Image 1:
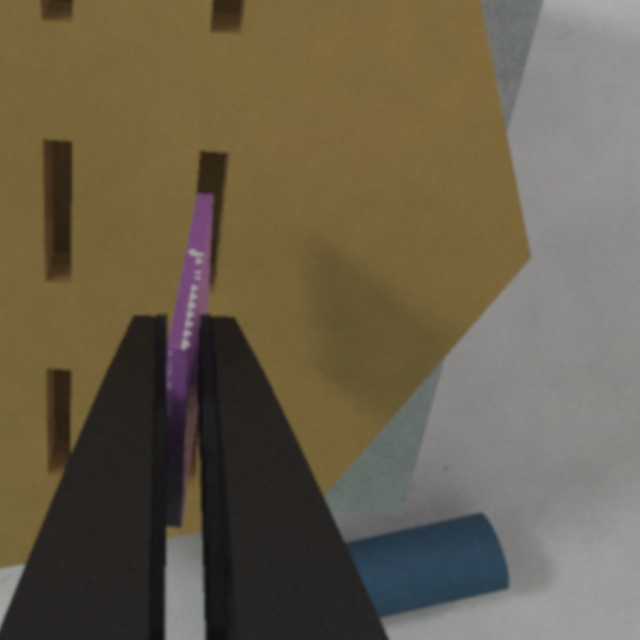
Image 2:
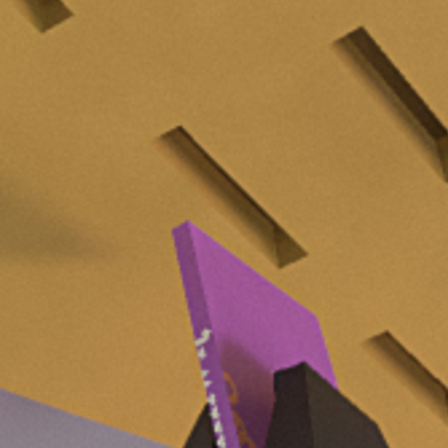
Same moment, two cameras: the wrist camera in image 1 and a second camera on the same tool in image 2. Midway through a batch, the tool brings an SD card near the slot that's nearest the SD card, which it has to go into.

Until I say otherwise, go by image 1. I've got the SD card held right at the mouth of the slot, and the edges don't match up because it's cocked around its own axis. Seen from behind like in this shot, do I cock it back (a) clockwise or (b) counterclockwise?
a
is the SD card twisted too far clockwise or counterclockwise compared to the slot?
counterclockwise
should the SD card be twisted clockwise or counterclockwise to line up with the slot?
clockwise
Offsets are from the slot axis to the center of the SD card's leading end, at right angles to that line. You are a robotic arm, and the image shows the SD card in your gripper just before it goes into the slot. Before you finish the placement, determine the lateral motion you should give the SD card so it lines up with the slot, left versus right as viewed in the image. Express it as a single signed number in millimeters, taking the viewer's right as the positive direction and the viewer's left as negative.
+0.7 mm
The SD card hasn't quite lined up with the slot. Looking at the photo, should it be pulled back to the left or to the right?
It should be pulled back to the right.
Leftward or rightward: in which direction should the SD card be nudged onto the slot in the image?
Rightward
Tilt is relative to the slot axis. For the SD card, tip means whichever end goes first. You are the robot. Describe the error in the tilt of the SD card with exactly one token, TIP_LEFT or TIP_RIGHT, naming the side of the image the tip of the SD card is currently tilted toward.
TIP_RIGHT
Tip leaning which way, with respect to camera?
Away from the camera.
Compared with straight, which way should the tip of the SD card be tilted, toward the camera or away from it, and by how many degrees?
Toward the camera, 6°
